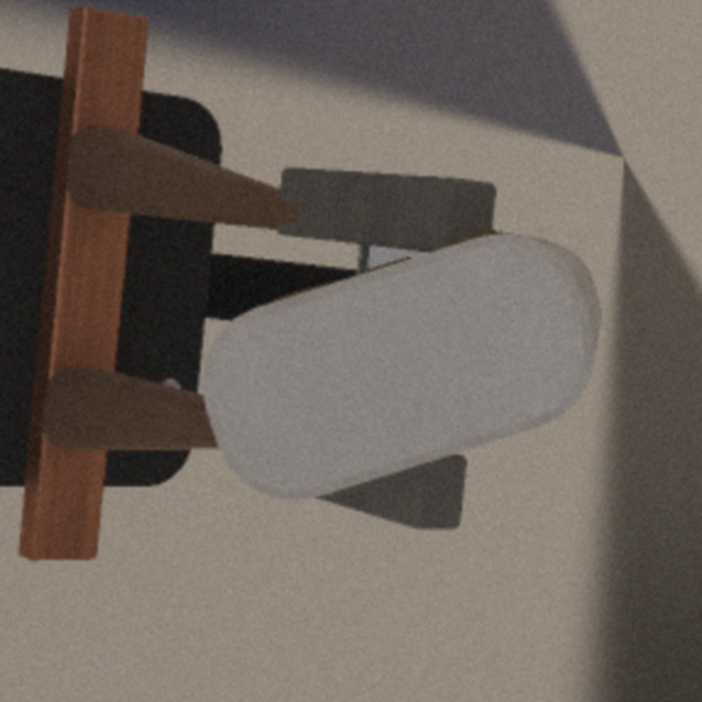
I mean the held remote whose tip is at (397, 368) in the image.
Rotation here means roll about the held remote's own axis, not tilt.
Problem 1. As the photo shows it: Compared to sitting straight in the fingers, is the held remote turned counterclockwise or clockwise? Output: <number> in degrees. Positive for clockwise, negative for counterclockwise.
-24

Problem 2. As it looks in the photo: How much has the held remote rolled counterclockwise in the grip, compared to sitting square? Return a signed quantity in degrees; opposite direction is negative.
24
